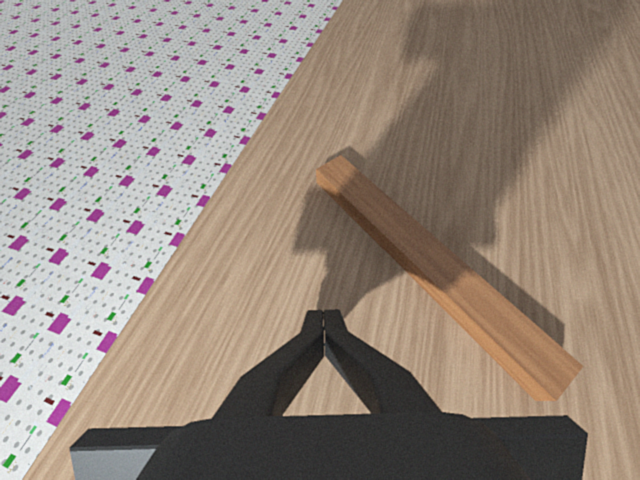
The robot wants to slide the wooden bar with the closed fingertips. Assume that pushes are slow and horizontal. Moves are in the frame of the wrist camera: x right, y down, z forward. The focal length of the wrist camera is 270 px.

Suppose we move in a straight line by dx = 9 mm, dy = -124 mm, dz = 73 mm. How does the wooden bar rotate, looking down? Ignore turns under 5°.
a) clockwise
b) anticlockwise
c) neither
a

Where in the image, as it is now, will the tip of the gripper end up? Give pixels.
[333, 139]

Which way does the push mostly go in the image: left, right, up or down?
up

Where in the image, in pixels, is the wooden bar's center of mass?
[417, 252]

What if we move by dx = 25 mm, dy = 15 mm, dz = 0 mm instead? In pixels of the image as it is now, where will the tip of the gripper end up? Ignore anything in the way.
[371, 349]

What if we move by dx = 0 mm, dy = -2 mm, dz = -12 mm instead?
[324, 326]
